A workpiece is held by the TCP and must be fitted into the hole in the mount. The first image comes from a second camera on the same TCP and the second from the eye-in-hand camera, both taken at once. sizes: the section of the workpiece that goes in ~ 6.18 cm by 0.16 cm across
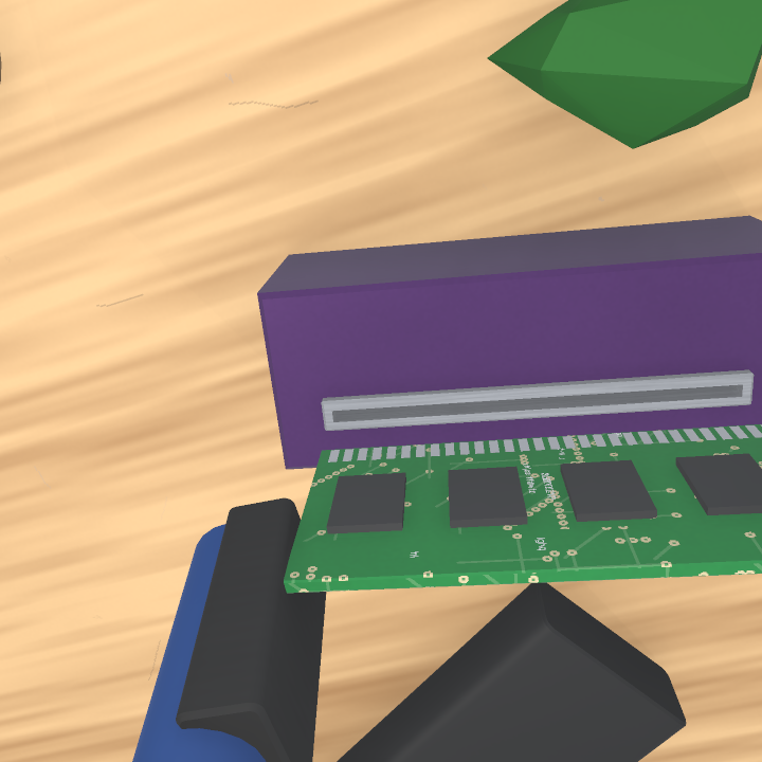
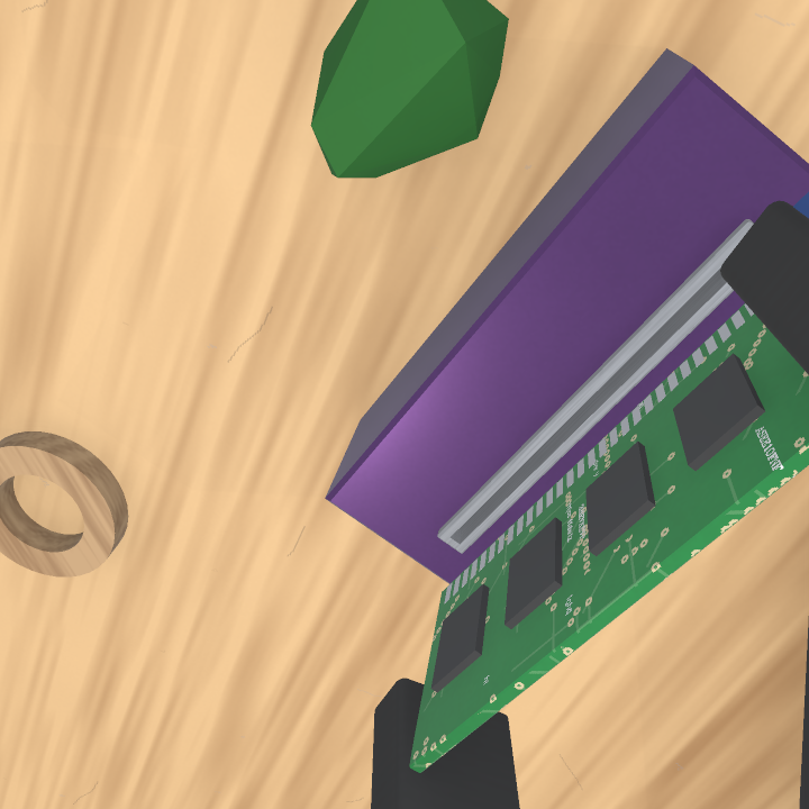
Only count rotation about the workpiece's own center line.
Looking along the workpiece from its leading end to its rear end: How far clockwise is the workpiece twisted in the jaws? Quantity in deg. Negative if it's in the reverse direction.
-7
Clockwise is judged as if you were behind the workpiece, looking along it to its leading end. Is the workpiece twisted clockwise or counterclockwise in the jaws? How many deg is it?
7° clockwise
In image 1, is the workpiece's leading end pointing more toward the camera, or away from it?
away
